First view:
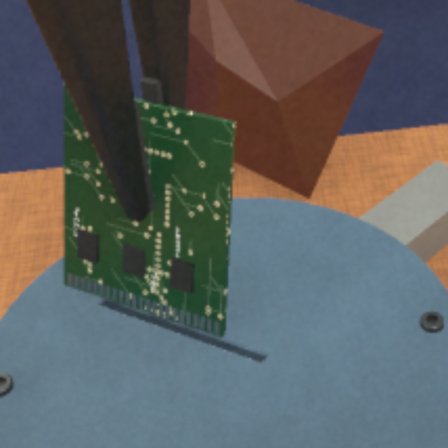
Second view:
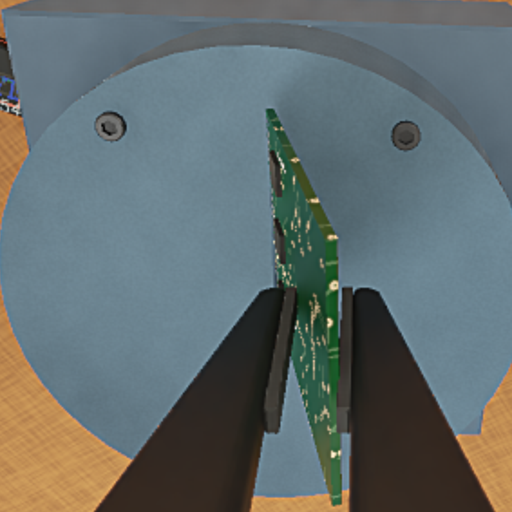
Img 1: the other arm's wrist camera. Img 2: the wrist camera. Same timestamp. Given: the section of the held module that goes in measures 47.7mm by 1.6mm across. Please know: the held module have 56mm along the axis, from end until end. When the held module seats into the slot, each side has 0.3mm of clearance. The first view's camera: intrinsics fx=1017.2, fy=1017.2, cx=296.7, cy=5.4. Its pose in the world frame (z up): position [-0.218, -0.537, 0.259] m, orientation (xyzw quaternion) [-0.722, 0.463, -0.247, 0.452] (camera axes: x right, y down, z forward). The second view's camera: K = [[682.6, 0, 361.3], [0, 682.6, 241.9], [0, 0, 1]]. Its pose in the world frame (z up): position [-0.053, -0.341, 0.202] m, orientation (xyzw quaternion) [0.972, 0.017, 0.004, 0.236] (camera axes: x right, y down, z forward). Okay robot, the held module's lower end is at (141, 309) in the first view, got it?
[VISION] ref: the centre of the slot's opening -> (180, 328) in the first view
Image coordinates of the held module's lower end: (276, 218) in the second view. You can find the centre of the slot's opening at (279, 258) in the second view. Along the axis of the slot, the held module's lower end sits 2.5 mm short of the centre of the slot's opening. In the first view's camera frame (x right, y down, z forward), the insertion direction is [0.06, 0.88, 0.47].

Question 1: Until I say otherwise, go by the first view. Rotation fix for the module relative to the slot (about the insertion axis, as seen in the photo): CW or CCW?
CW
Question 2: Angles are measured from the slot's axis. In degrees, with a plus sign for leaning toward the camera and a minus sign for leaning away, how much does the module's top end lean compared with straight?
-11°
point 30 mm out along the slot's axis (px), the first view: (165, 236)
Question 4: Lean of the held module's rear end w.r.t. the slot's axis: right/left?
right
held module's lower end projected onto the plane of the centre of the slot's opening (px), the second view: (277, 213)
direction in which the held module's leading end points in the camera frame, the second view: [-0.25, -0.46, 0.85]
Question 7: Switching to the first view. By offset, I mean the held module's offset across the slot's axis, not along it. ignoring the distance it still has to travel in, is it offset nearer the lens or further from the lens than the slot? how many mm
further from the lens, 7.0 mm
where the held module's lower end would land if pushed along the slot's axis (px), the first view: (143, 316)
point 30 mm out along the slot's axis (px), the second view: (262, 337)
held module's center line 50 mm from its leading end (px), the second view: (325, 361)
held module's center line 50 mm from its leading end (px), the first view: (146, 126)
